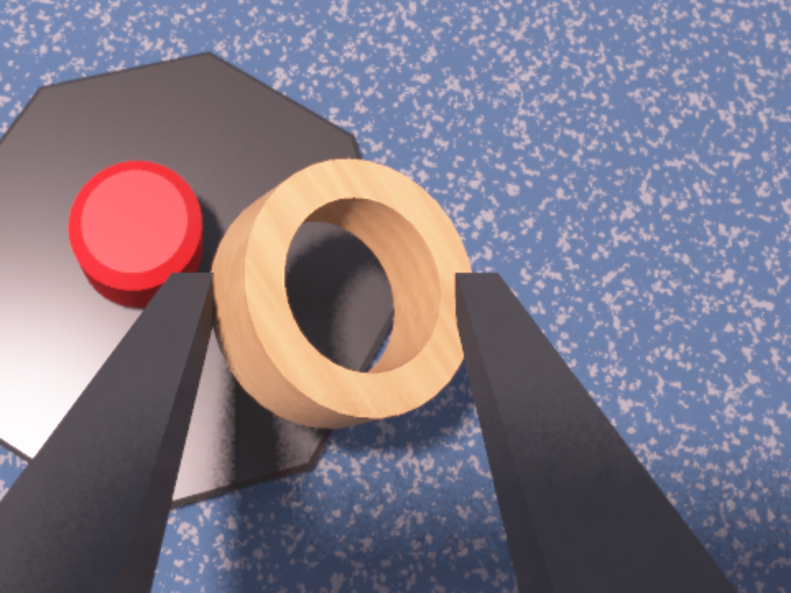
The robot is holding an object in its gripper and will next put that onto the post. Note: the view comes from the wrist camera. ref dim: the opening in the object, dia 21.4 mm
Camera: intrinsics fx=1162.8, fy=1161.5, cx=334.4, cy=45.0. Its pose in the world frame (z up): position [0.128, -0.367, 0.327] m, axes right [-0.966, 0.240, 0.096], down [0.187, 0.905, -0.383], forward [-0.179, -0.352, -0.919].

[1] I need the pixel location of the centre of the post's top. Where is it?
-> [134, 220]
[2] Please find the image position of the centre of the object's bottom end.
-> [322, 302]
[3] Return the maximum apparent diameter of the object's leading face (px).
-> 246 px
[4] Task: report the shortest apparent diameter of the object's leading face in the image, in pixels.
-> 214 px
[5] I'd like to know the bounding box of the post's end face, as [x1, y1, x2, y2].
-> [81, 170, 187, 272]
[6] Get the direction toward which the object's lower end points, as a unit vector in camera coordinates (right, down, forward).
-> [-0.44, 0.37, 0.82]
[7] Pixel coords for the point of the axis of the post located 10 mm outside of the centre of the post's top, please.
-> [129, 202]
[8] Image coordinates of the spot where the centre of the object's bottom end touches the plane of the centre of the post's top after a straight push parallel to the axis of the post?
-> [314, 317]
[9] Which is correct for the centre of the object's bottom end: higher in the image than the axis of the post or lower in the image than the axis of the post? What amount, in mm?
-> lower, 13.1 mm
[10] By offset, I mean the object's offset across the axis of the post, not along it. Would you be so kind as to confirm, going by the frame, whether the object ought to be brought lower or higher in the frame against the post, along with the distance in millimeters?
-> Higher, 13.1 mm
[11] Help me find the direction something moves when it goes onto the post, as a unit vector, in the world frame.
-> [0.00, 0.00, -1.00]
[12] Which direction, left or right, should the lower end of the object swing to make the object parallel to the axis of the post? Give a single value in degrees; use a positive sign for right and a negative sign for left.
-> 21
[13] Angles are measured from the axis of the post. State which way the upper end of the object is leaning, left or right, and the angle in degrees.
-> Right, 21 degrees
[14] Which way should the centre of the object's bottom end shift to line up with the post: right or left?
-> left
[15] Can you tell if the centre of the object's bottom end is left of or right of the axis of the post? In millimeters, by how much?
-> right, 25.7 mm
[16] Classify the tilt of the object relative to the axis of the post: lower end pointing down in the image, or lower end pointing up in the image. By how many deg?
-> down, 2°
